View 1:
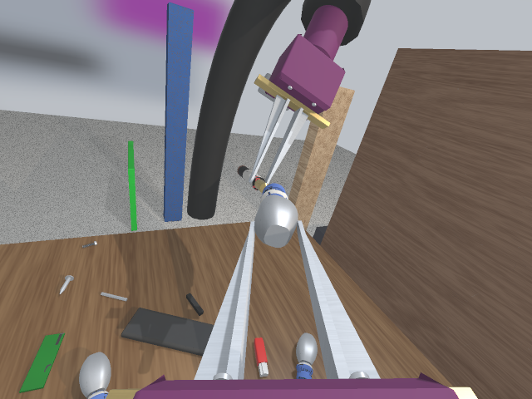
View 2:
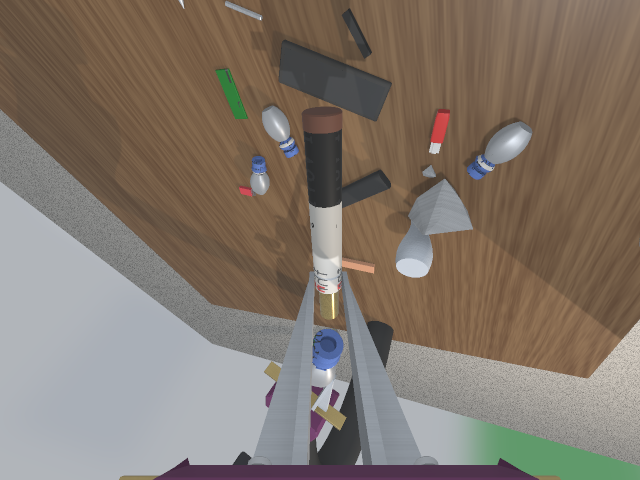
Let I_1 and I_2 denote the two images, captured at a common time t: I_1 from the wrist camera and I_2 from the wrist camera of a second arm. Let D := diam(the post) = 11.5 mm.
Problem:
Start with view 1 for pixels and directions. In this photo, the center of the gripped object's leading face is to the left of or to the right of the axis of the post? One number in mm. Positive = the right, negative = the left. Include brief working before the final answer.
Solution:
Leading end at x=273, y=194, post at x=265, y=189
Gap along the axis ≈ 29.0 mm
Pushed straight on, it lands at x=265, y=187
Its miss has a component of 0.6 px to the left
Scale that way ≈ 0.93 px/mm
Offset = 0.6 / 0.93 = 0.6 mm
=> -0.6

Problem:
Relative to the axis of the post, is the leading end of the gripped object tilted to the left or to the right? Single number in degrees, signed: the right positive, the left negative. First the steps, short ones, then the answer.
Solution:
Leading end at x=273, y=194
50 mm back along its center line: x=275, y=220
If it were straight, that would be at x=295, y=211
The difference has a component of 18.7 px to the left
At about 1.29 px/mm, that's 18.7 / 1.29 = 14.5 mm
Its tail end leans asin(14.5 / 50) = 17° that way, so its leading end points to the right
=> 17

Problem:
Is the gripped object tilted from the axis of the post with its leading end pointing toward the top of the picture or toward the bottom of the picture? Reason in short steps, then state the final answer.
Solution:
Leading end at x=273, y=194
50 mm back along its center line: x=275, y=220
If it were straight, that would be at x=295, y=211
The difference has a component of 8.6 px toward the bottom of the picture
At about 1.29 px/mm, that's 8.6 / 1.29 = 6.7 mm
Its tail end leans asin(6.7 / 50) = 8° that way, so its leading end points toward the top of the picture
=> up

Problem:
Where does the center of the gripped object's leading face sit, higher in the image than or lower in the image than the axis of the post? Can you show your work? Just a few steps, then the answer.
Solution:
Leading end at x=273, y=194, post at x=265, y=189
Gap along the axis ≈ 29.0 mm
Pushed straight on, it lands at x=265, y=187
Its miss has a component of 1.9 px toward the top of the picture
Scale that way ≈ 0.94 px/mm
Offset = 1.9 / 0.94 = 2.0 mm
=> higher
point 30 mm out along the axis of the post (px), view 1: x=274, y=196
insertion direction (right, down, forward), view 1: [-0.29, -0.27, 0.92]
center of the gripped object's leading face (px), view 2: x=328, y=343
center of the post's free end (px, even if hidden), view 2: x=329, y=314
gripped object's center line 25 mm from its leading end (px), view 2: x=322, y=355
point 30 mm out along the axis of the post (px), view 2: x=330, y=342
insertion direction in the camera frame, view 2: [-0.04, -0.81, -0.58]
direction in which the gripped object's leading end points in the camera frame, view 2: [0.15, -0.63, -0.77]
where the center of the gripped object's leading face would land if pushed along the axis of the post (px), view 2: x=327, y=316
